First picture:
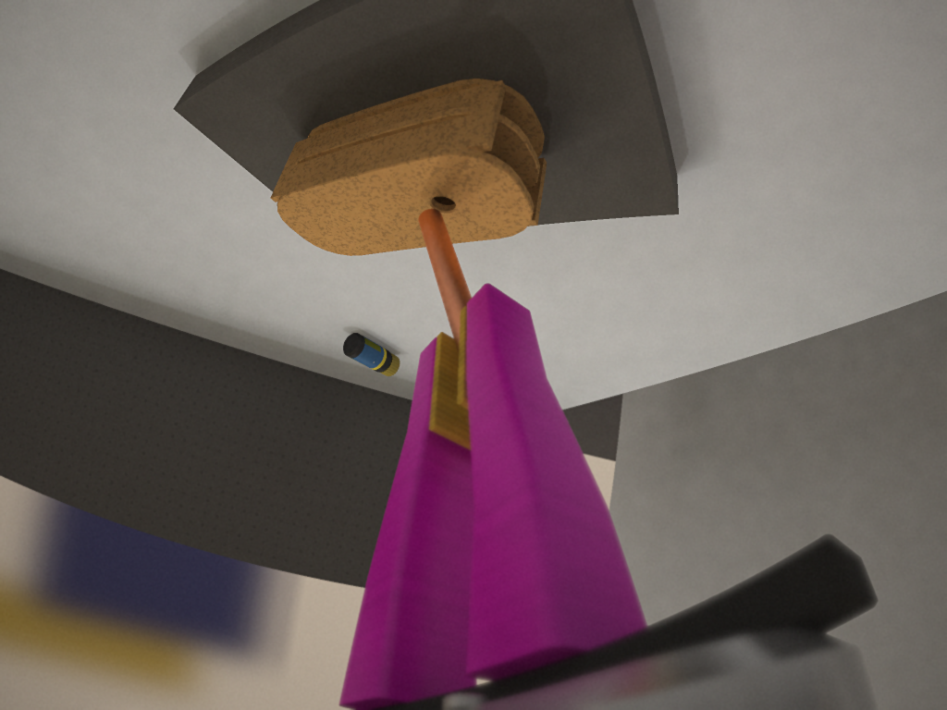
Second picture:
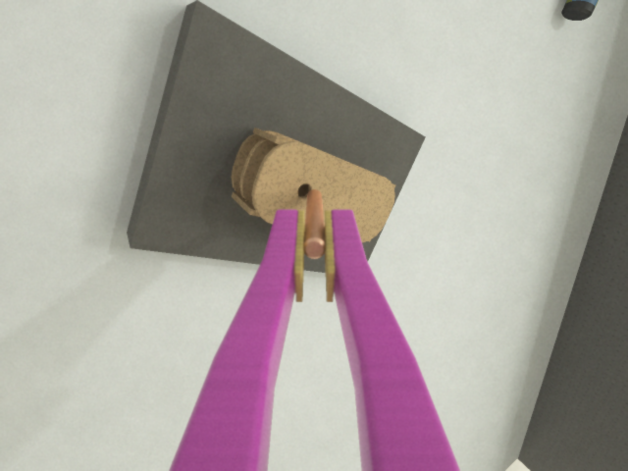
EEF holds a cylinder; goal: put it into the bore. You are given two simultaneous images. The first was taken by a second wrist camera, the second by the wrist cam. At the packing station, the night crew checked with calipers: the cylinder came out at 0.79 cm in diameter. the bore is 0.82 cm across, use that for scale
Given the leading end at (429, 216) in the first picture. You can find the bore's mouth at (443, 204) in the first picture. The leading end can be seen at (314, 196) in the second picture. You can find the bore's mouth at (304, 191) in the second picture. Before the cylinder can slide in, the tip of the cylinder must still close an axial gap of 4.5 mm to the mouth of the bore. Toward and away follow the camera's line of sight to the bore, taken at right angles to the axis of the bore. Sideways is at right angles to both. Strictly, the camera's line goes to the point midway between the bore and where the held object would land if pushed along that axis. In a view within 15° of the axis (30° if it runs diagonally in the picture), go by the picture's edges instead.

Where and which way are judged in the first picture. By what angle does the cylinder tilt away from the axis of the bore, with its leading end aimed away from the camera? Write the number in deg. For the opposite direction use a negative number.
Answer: 25
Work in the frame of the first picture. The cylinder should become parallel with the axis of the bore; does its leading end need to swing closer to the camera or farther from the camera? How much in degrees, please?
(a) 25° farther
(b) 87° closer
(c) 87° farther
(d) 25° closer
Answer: d
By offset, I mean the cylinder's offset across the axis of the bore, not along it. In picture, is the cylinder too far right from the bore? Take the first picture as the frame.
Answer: No
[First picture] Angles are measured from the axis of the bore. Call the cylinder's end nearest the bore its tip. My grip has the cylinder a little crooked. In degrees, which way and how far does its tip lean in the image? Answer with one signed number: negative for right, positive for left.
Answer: 19°
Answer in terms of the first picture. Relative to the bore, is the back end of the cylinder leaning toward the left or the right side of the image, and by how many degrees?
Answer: Toward the right side, 19 degrees
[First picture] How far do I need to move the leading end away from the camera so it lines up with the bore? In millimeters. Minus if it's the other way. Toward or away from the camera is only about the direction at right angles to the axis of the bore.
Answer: -2.2
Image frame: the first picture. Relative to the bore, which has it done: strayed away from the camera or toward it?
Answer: away
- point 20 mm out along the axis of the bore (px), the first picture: (429, 256)
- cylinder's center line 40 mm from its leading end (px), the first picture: (457, 300)
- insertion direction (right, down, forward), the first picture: [0.18, -0.93, 0.32]
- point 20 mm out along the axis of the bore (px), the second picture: (324, 203)
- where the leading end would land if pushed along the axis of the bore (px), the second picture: (310, 193)
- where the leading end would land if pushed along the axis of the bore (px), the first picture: (432, 206)
